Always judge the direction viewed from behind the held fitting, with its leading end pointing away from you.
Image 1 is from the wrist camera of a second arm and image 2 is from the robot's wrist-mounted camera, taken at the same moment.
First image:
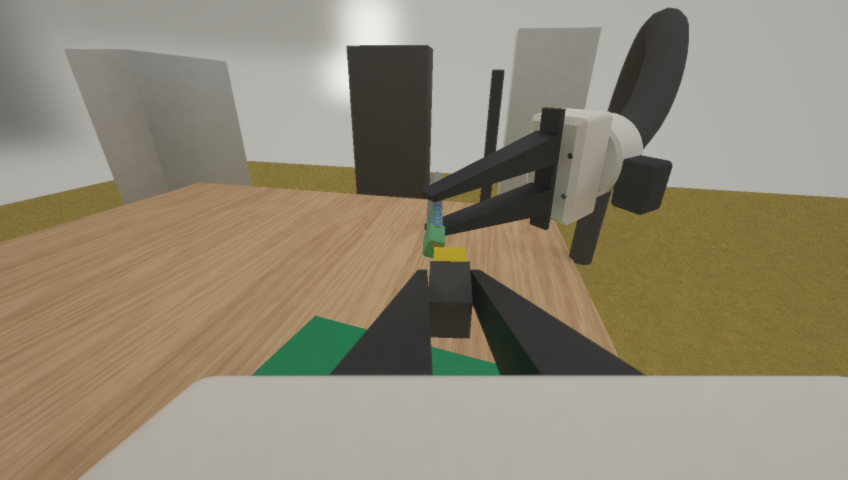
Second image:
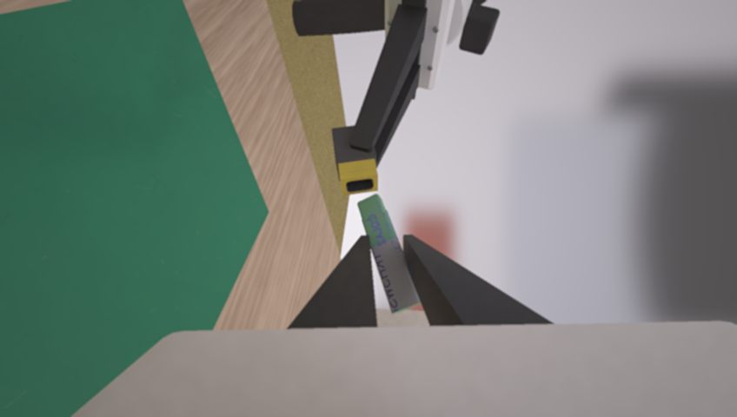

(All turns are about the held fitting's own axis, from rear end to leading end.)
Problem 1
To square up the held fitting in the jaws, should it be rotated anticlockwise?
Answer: No
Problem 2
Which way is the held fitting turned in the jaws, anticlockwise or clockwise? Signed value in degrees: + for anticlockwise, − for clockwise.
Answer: +21
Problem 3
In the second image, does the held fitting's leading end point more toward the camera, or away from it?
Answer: Away
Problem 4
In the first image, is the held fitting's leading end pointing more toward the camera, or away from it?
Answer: Toward
